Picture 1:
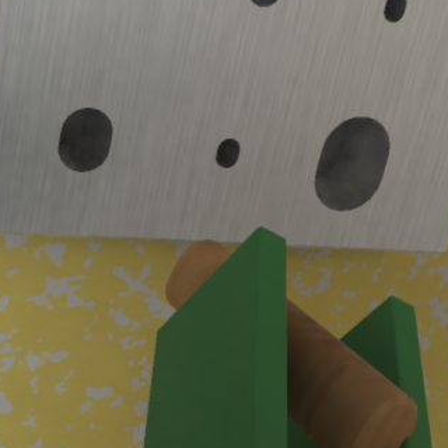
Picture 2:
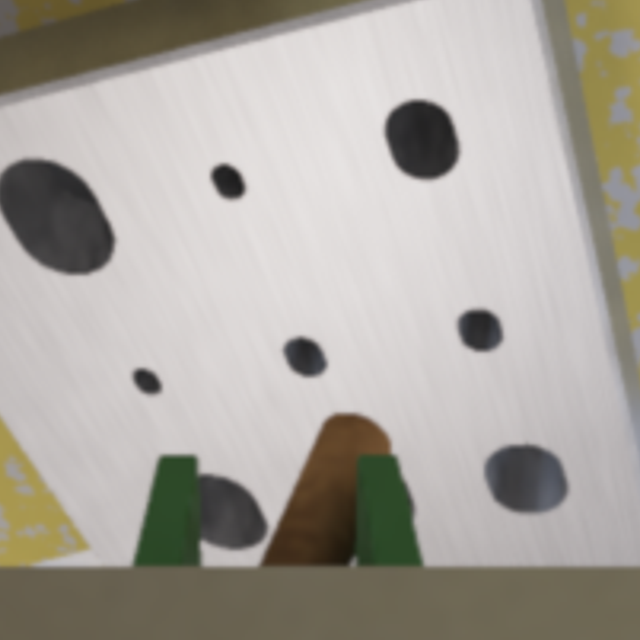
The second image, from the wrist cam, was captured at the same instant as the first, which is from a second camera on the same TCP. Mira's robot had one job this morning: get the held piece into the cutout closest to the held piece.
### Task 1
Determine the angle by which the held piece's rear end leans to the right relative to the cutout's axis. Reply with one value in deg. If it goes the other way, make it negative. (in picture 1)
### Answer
+10

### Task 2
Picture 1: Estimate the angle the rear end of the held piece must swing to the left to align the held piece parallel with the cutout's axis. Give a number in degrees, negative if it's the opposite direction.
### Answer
+10
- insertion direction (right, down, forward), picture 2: [0.18, -0.78, 0.60]
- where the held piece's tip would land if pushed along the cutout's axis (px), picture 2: (417, 145)
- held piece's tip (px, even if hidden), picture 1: (194, 272)

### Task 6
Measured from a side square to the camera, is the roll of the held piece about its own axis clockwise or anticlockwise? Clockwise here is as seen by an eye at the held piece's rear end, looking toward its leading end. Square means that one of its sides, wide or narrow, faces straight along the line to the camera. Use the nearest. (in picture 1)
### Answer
anticlockwise
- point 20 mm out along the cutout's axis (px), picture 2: (401, 243)
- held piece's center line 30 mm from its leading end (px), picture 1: (336, 398)
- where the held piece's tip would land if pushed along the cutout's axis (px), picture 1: (90, 137)
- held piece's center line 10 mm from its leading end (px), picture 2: (325, 519)

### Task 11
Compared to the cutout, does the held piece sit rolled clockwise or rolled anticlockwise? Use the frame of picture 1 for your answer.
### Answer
clockwise

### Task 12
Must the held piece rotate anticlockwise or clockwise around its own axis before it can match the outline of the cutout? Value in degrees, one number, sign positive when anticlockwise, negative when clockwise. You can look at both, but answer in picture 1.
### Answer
+20
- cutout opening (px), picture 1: (85, 140)
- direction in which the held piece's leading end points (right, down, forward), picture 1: [-0.56, -0.41, 0.72]
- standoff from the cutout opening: 50.8 mm
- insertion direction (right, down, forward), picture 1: [-0.41, -0.41, 0.81]
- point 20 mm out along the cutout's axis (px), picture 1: (119, 185)
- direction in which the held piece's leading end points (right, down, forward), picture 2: [0.34, -0.78, 0.52]
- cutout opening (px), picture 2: (422, 140)
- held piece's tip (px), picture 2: (357, 443)

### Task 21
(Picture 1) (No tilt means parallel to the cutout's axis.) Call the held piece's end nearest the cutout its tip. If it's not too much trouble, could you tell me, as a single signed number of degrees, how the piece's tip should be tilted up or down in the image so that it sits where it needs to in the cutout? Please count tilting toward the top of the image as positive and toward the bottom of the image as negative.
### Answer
-2°
